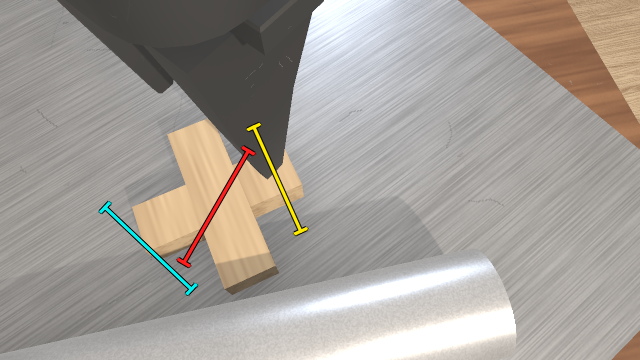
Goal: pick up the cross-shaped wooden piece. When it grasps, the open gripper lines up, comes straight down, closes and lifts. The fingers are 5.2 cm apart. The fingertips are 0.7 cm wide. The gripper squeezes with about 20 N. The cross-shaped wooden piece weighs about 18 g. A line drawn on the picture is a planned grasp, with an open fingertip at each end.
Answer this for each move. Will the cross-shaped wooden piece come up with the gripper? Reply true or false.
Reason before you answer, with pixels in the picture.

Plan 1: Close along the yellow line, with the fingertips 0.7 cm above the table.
Open fingertips: (253, 127) and (300, 231)
Way in: clear.
The fingers overlap it by 0.6 cm from their tips.
Width at the pads: 1.9 cm
Once gripped, the pads press on it head-on.
Weight: about 18 g
Center of mass: (221, 201), 2.4 cm horizontally from the middle of where it's gripped
The pads can hold that.
Answer: true
